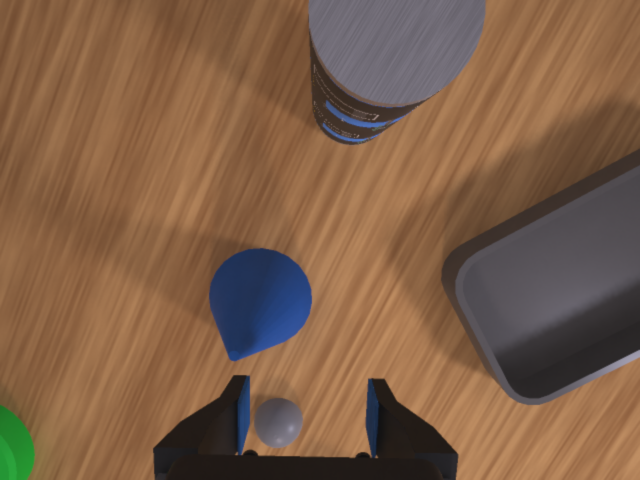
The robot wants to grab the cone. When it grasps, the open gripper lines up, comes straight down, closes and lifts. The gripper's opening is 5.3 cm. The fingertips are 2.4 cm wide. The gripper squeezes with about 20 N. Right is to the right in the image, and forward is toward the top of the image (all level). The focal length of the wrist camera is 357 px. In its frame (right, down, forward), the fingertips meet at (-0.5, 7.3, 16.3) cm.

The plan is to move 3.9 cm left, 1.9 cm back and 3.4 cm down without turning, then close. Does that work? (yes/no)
no
